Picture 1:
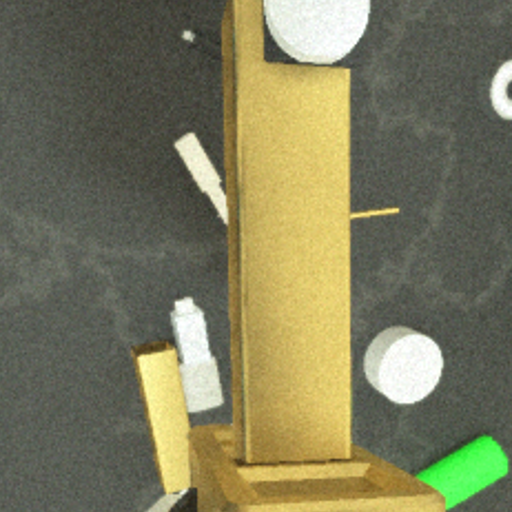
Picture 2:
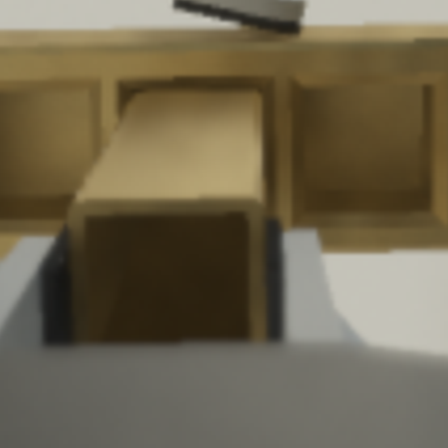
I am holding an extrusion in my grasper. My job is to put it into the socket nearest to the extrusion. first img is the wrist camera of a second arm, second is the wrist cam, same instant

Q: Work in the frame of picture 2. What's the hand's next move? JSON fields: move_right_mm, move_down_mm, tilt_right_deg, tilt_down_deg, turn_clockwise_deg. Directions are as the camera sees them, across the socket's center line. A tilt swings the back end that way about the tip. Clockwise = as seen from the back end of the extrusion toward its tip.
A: {"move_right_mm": -0.1, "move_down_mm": 0.0, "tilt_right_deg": 0, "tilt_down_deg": 0, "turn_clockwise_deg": 0}
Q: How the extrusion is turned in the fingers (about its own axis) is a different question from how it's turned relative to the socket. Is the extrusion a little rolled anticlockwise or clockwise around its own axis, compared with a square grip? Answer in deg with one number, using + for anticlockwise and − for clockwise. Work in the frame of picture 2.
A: 0.0
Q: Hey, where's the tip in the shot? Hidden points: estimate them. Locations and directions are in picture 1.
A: (290, 452)
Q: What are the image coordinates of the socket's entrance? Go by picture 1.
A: (290, 453)
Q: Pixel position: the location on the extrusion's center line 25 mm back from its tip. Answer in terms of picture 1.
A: (287, 321)
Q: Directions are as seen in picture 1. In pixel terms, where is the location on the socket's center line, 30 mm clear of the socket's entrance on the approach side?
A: (287, 295)
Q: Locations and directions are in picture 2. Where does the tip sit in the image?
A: (197, 155)
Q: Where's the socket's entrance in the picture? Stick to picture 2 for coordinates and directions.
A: (197, 154)
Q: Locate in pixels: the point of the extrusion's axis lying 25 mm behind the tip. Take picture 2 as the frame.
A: (190, 187)
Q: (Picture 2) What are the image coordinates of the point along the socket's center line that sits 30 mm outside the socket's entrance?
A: (188, 194)
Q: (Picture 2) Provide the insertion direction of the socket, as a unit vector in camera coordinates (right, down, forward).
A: [-0.02, -0.22, 0.98]
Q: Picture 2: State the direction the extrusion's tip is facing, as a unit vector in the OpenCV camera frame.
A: [-0.02, -0.22, 0.98]
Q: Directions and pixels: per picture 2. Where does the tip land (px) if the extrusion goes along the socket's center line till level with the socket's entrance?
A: (197, 154)
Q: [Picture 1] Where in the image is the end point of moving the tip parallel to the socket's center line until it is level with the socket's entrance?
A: (290, 453)
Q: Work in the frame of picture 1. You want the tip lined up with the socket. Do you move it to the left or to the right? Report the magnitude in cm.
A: 0.00 cm
